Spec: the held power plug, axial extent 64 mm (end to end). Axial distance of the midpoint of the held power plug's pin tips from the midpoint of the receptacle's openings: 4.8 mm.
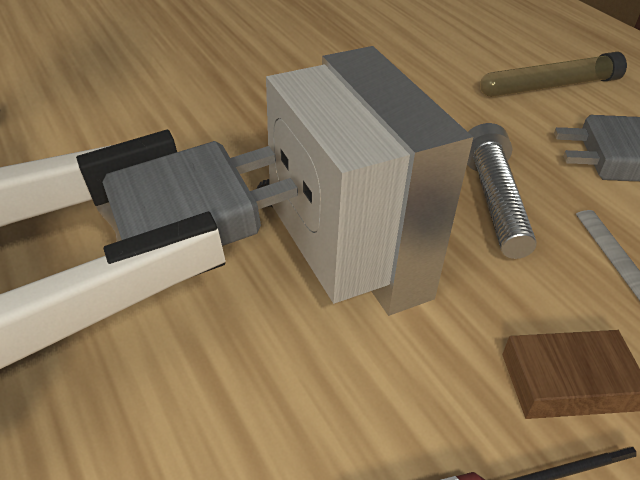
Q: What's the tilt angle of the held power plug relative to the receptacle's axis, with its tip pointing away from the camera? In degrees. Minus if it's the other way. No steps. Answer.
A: -4
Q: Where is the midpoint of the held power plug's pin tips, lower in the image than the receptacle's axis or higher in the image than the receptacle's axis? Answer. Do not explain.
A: Higher
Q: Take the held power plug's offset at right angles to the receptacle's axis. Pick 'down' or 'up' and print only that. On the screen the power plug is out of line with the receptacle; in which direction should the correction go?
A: down
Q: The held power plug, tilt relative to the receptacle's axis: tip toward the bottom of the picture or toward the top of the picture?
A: Up
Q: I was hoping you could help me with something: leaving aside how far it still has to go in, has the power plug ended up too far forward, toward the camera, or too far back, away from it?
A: forward
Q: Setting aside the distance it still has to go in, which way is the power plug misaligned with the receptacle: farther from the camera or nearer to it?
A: Nearer
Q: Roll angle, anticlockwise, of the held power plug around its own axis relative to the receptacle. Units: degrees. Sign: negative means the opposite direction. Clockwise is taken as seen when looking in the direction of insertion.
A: 0
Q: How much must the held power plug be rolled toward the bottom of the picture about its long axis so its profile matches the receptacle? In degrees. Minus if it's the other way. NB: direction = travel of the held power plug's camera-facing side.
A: 0
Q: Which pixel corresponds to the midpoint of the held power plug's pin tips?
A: [283, 169]
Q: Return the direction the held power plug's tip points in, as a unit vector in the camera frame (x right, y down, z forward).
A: [0.91, -0.33, 0.26]
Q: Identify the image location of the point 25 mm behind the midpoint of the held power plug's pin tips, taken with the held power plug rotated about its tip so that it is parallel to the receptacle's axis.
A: [221, 185]
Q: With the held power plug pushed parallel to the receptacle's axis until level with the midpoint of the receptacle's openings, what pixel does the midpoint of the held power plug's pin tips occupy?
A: [295, 166]
